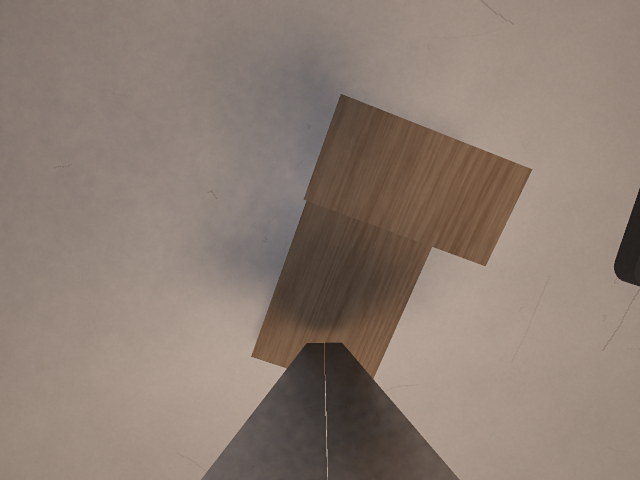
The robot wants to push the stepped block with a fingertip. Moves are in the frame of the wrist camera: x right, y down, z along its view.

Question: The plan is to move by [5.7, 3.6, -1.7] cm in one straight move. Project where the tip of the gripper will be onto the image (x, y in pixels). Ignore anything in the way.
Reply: [493, 475]

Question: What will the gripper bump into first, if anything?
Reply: Nothing
